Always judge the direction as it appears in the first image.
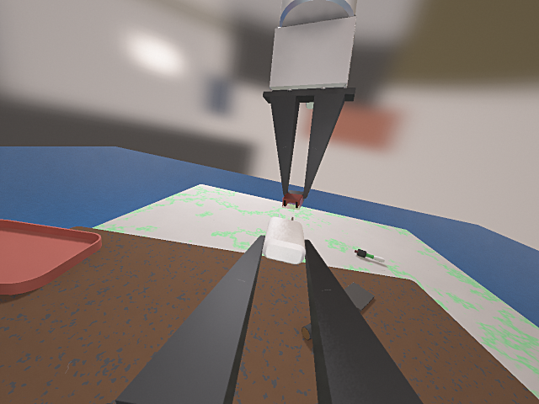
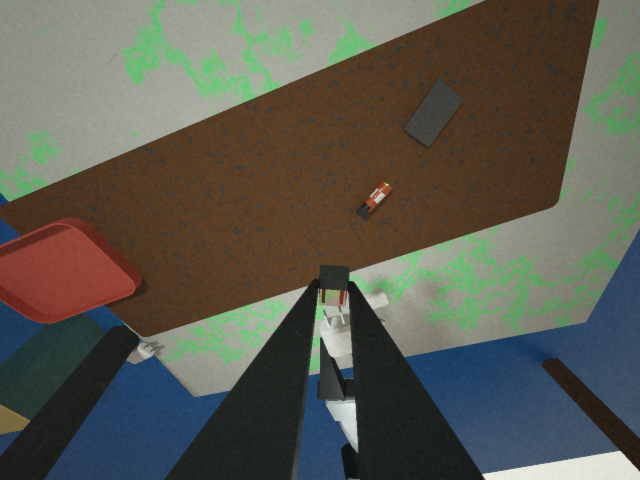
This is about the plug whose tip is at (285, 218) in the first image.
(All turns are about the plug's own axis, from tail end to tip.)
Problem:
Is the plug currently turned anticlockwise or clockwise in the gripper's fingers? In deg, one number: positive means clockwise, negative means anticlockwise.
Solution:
8

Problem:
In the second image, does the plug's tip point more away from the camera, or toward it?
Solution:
Toward
